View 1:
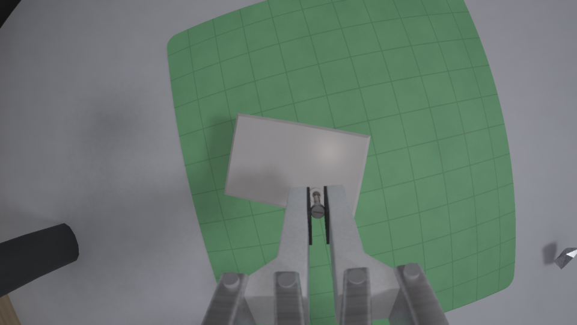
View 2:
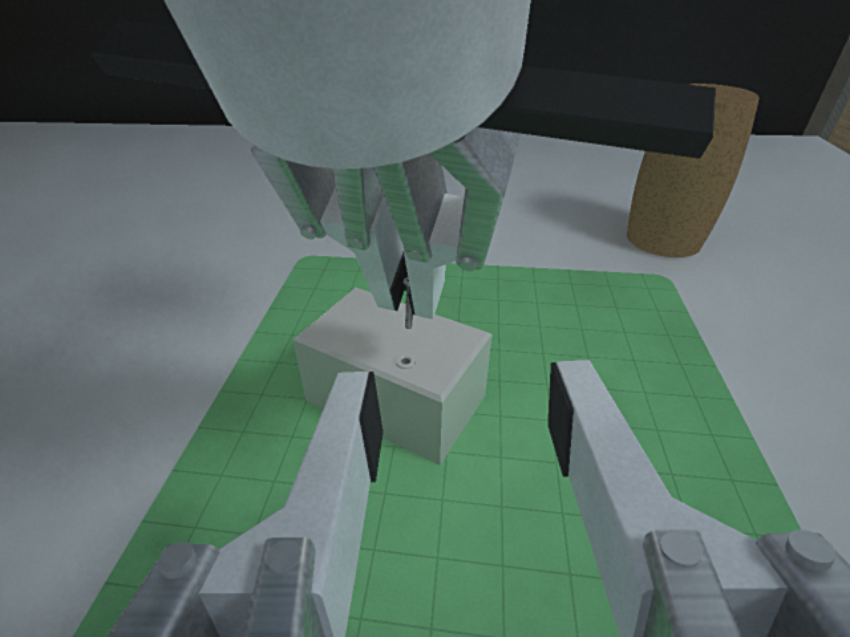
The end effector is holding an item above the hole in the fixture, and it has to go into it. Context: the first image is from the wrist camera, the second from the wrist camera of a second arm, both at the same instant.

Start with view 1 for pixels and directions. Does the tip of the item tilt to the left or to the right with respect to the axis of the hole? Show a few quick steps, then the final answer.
Tip at (316, 198)
20 mm back along its center line: (317, 209)
If it were straight, that would be at (314, 206)
The difference has a component of 3.4 px to the right
At about 2.47 px/mm, that's 3.4 / 2.47 = 1.4 mm
Its back end leans asin(1.4 / 20) = 4° that way, so its tip points to the left
=> left
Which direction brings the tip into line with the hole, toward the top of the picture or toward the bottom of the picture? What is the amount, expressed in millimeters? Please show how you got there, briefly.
Tip at (316, 198), hole at (315, 195)
Gap along the axis ≈ 17.1 mm
Pushed straight in, it lands at (318, 192)
Its miss has a component of 2.8 px toward the top of the picture
Scale that way ≈ 1.82 px/mm
Offset = 2.8 / 1.82 = 1.5 mm
=> 1.5 mm down
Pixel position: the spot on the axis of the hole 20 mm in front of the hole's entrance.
(313, 202)
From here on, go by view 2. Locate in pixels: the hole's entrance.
(405, 360)
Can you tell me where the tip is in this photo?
(408, 327)
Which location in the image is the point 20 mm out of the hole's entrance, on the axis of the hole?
(404, 322)
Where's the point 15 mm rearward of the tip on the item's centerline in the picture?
(409, 298)
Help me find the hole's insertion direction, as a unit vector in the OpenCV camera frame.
[0.02, 0.78, 0.62]
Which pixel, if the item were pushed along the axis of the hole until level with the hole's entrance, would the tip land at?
(409, 358)
